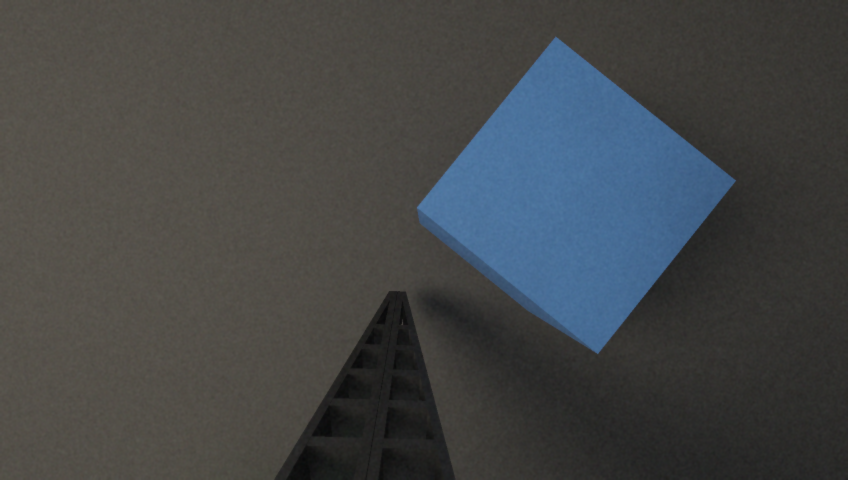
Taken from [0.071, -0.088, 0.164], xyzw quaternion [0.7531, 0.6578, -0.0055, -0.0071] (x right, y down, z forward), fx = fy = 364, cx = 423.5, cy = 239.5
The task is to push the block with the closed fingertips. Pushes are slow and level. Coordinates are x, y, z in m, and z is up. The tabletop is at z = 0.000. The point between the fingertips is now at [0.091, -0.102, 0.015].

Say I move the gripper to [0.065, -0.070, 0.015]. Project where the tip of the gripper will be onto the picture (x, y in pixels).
[467, 225]

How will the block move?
It slides, and turns clockwise by about 10° (seen from above).

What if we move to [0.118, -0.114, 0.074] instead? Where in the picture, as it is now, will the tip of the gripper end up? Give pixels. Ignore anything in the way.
[346, 451]

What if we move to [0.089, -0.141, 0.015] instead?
[301, 306]
